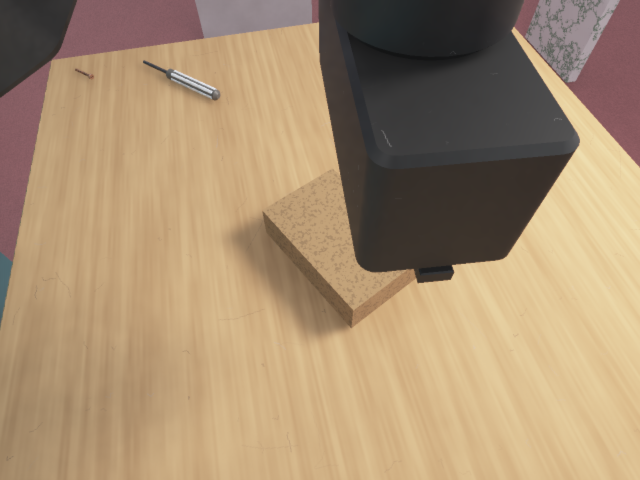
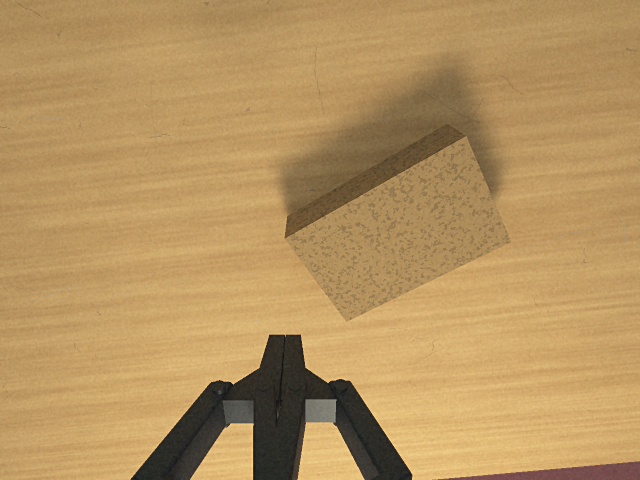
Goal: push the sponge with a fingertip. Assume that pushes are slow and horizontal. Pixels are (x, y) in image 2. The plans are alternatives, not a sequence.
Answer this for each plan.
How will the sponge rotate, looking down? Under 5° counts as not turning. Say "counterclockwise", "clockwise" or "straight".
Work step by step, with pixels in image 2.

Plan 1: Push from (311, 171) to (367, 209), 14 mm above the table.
Center of mass: (393, 228)
The line of the push goes through the center of mass.
That leaves almost no lever to turn it.
Answer: straight

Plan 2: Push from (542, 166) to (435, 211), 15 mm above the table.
Center of mass: (393, 228)
The line of the push goes through the center of mass.
That leaves almost no lever to turn it.
Answer: straight

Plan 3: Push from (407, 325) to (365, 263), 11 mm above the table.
Center of mass: (393, 228)
Looking along the push, its line passes 27 mm left of the center of mass.
Pushing on the left turns it clockwise.
Answer: clockwise

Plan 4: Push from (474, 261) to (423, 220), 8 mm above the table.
Center of mass: (393, 228)
Looking along the push, its line passes 14 mm right of the center of mass.
Pushing on the right turns it counterclockwise.
Answer: counterclockwise

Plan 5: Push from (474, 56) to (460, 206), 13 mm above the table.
Center of mass: (393, 228)
Looking along the push, its line passes 40 mm left of the center of mass.
Pushing on the left turns it clockwise.
Answer: clockwise
